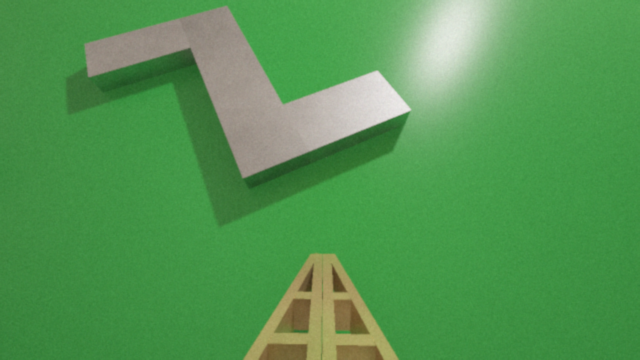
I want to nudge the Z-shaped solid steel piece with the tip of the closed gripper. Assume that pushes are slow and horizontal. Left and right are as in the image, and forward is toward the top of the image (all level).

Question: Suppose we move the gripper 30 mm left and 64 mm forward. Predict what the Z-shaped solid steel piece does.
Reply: It slides along with almost no turn.
